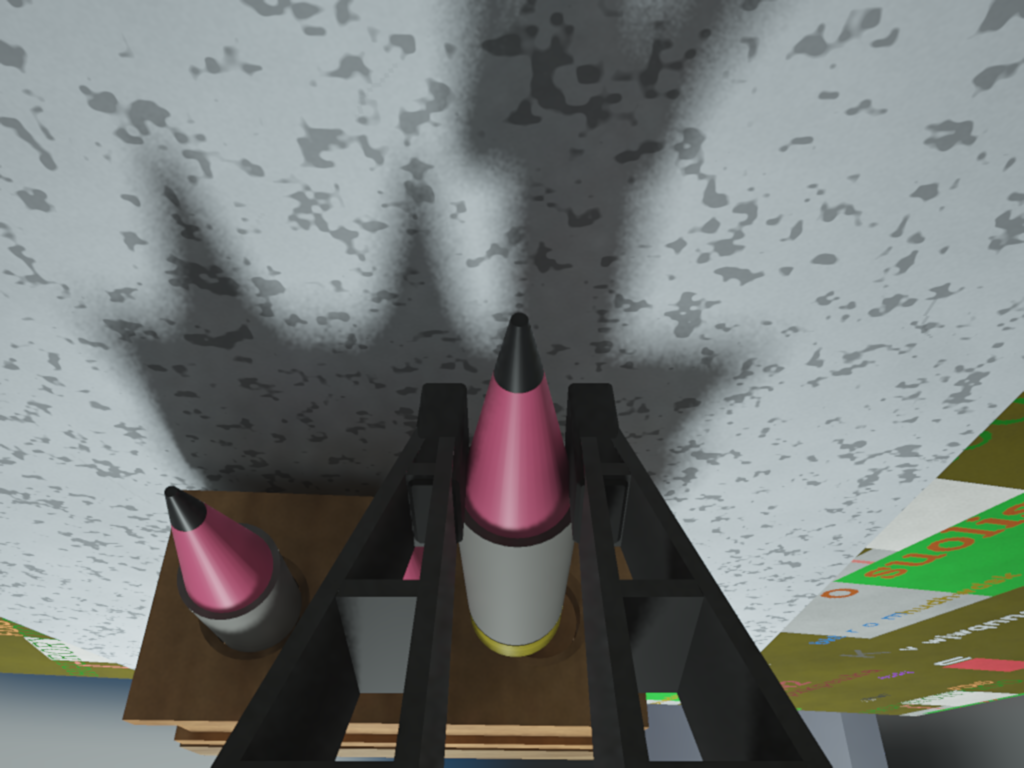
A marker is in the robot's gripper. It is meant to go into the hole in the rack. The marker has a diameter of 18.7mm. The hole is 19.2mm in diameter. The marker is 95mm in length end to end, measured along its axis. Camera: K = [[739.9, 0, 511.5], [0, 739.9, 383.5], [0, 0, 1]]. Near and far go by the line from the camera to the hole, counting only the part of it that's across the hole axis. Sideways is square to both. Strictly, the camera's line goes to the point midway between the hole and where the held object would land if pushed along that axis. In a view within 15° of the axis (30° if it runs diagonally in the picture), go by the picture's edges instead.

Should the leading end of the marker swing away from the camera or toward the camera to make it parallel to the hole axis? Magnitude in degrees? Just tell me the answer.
0°
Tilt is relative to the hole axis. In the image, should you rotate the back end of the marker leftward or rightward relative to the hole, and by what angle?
Rightward, 6°
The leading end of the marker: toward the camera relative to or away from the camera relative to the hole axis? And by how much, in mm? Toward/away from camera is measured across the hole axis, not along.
Toward, 5.3 mm
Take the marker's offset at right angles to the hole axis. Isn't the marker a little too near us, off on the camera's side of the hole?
Yes
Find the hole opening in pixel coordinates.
(539, 611)
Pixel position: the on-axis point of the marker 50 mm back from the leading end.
(516, 509)
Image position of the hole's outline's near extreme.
(522, 652)
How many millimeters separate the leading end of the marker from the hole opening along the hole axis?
11.1 mm
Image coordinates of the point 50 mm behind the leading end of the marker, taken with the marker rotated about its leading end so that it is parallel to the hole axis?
(547, 523)
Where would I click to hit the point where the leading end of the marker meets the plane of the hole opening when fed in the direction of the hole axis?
(510, 624)
